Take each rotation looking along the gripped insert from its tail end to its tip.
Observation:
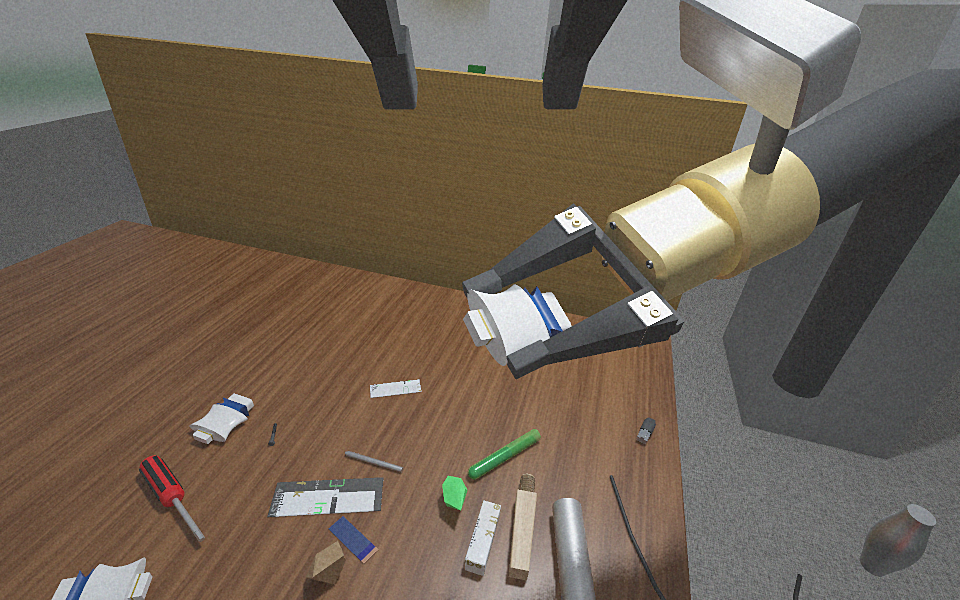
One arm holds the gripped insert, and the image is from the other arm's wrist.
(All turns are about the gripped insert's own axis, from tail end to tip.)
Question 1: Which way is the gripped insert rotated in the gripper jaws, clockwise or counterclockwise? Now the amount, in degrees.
counterclockwise, 8.2°
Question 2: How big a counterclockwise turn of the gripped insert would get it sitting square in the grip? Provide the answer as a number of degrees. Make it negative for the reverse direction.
-8.2
